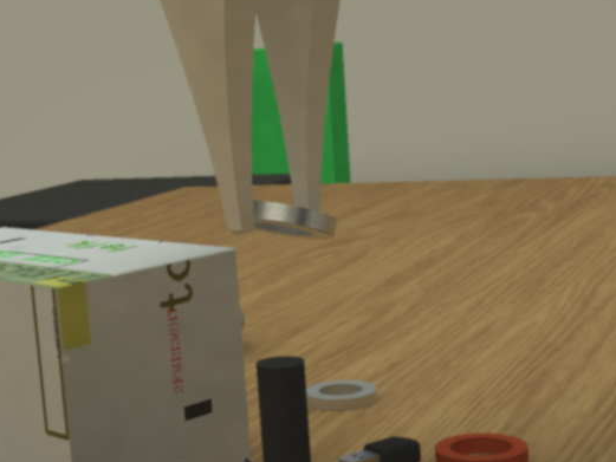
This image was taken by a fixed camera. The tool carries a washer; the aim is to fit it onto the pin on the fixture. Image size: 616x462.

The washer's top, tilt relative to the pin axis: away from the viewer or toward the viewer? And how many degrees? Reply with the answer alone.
Away, 15°
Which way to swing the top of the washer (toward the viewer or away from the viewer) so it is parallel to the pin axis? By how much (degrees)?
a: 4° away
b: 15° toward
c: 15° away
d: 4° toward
b
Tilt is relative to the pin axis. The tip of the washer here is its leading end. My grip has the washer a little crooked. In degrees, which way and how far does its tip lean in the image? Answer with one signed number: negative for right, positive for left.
14°
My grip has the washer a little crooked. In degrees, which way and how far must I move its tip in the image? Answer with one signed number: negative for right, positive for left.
-14°
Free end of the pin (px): (280, 361)
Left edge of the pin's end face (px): (255, 363)
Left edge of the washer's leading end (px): (228, 220)
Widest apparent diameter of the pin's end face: 48 px
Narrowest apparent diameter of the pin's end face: 11 px
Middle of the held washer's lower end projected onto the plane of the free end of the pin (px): (290, 359)
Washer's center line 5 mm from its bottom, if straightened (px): (280, 211)
